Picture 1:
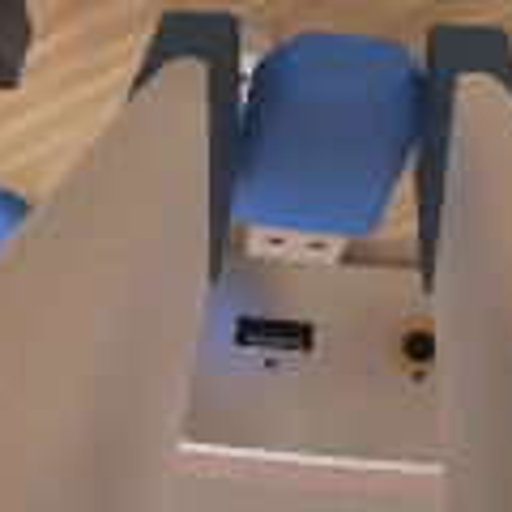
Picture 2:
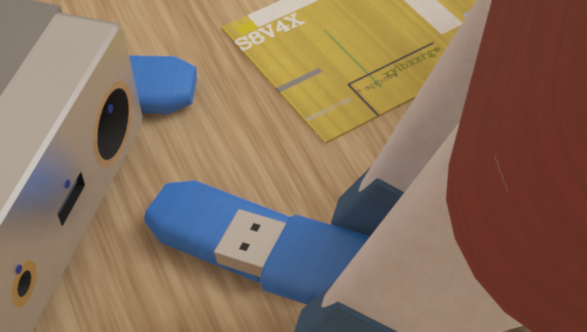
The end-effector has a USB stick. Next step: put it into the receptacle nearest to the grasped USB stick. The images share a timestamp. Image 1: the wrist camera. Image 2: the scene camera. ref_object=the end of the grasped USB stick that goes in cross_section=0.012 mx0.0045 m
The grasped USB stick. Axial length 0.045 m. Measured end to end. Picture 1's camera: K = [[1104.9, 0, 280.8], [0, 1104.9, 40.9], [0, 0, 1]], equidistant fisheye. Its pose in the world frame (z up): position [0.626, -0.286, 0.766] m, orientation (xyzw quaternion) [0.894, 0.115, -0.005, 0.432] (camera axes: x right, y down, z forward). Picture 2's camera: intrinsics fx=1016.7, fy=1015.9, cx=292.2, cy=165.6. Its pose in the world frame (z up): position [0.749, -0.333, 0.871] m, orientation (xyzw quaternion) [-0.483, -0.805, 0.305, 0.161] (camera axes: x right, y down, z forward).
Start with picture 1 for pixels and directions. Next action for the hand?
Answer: Swing the USB stick's rear end 7° to the left and 5° away from the viewer, pivoting on its tip. Turn it 2° clockwise, as seen from its rear end. Move the USB stick 2.7 mm to the left and 4.6 mm away from the viewer. Then slide it straight in.
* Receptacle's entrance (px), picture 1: (274, 333)
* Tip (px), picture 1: (292, 244)
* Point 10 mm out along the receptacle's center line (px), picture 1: (274, 307)
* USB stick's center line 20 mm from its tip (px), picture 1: (314, 175)
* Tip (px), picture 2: (227, 235)
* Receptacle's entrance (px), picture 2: (71, 198)
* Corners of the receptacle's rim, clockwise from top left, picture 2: (81, 170), (85, 185), (61, 227), (57, 213)
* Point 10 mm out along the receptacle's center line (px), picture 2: (112, 208)
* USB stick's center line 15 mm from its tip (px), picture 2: (291, 255)
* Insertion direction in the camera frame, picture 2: [-0.96, -0.20, 0.21]
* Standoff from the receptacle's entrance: 39.0 mm
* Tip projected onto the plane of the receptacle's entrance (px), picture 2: (61, 198)
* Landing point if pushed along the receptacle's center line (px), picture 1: (291, 359)

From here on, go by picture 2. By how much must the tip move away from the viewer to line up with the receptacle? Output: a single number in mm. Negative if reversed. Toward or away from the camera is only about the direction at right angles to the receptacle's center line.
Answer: +5.3

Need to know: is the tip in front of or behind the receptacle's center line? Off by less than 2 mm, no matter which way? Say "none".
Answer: In front
